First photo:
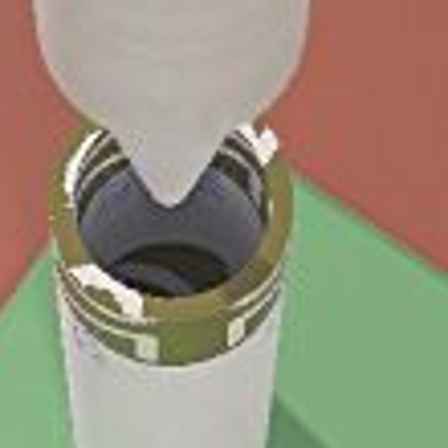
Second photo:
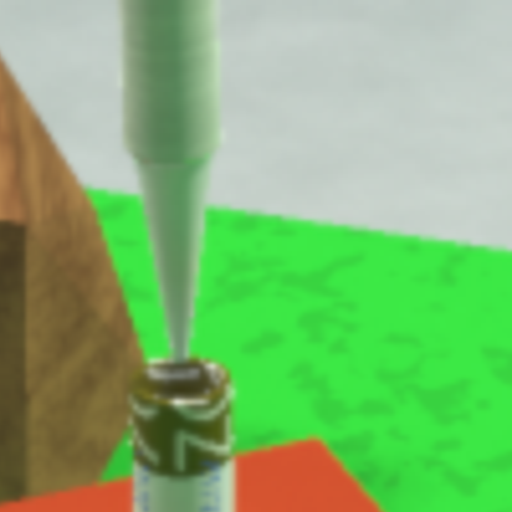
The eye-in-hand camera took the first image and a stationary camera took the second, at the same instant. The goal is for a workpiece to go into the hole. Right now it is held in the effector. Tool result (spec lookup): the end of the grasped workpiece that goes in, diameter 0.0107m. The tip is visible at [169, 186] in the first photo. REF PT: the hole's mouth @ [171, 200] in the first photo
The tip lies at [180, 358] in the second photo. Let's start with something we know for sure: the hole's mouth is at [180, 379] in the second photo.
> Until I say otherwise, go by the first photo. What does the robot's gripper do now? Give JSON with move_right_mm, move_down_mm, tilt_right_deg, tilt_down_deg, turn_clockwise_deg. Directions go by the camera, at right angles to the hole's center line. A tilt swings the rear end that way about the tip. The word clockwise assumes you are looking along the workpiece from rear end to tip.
{"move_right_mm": 0.1, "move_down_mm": 0.0, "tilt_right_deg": 0, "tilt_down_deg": -1, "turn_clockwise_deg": 0}
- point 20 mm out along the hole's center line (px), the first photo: [171, 100]
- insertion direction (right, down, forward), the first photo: [0.00, 0.38, 0.92]
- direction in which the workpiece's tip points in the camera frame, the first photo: [-0.01, 0.37, 0.93]
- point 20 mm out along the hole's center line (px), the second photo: [177, 250]
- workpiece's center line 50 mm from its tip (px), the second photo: [168, 23]
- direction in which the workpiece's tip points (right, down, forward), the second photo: [0.11, 0.86, 0.50]
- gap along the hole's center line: 3 mm
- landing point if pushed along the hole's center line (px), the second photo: [180, 379]
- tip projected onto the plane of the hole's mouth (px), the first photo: [169, 201]
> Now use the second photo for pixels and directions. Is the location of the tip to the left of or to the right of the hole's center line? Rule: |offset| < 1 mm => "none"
none
